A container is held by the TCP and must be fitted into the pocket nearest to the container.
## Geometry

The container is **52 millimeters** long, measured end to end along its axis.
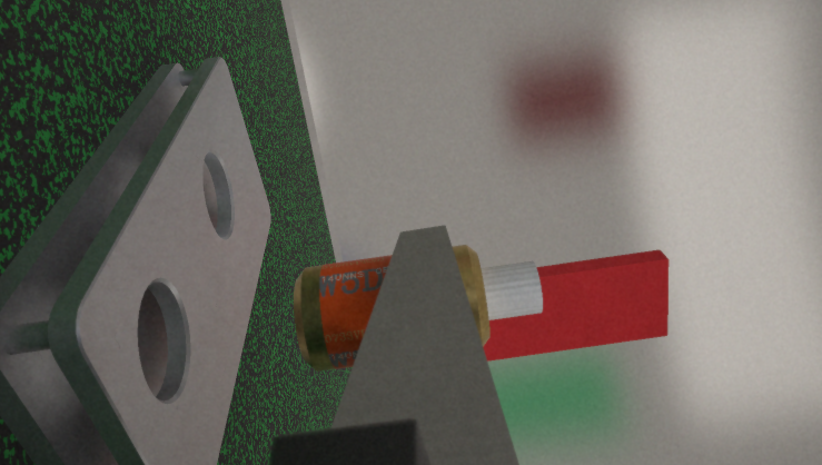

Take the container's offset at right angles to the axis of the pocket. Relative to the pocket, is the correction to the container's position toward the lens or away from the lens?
Toward the lens

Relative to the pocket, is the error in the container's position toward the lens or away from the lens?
Away from the lens
